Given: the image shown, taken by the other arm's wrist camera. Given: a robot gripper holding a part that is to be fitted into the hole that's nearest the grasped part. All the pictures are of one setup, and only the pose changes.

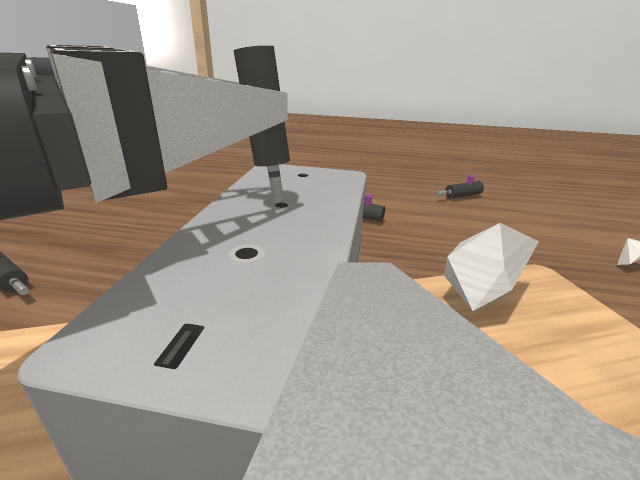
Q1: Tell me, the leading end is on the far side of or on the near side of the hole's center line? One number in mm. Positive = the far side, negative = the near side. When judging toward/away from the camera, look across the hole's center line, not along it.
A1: 0
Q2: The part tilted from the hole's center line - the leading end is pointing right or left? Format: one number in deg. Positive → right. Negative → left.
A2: 8
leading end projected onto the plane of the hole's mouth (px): (278, 204)

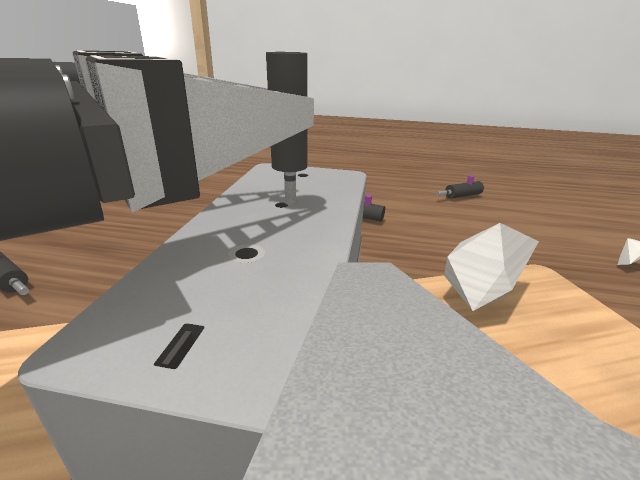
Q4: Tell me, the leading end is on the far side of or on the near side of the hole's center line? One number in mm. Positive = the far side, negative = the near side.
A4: 2
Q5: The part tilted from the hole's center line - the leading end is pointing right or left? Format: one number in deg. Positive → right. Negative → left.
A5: 1
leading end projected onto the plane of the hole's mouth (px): (290, 203)

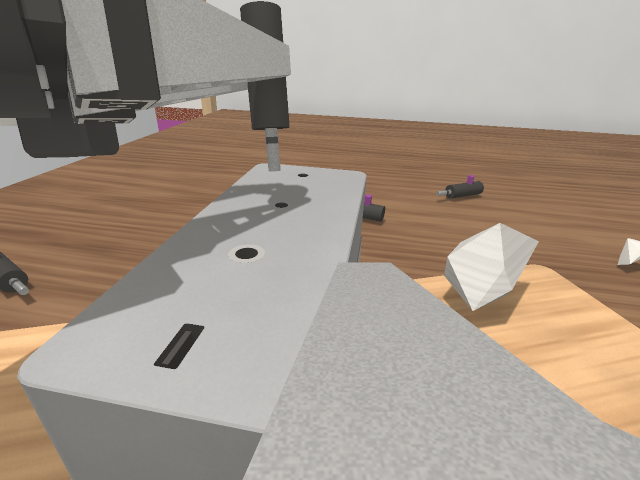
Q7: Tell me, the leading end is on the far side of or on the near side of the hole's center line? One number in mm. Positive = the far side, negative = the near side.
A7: -2
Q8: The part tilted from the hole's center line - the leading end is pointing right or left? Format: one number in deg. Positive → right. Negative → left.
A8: 3
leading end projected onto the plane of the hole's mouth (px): (275, 207)

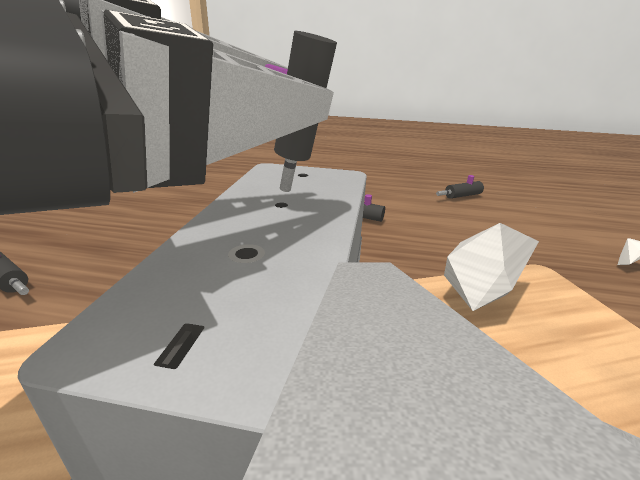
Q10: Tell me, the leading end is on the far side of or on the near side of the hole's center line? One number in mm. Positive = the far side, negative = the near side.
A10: 1
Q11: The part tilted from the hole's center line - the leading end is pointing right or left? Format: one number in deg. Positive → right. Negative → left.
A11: -11
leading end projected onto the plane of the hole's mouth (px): (285, 204)

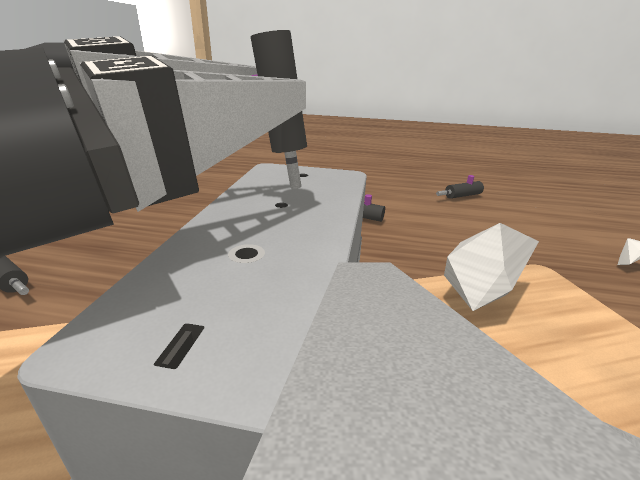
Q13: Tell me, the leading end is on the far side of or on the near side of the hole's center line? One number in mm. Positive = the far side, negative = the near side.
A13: 3
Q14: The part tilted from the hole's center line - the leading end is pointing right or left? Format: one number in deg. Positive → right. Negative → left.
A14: 9
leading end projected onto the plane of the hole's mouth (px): (296, 202)
